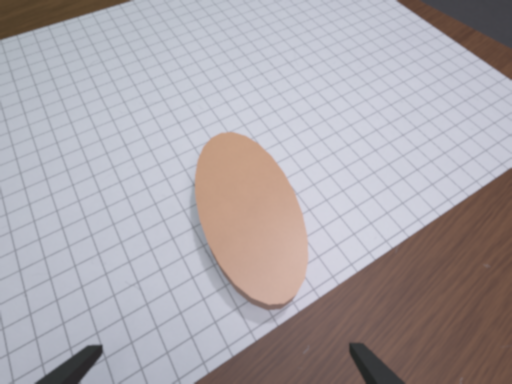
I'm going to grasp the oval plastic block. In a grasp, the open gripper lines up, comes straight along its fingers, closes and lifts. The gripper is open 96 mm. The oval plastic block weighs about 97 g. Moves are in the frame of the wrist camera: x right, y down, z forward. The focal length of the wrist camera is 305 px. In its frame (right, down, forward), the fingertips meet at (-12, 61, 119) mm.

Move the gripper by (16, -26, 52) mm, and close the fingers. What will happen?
It's held firmly, and lifts cleanly.
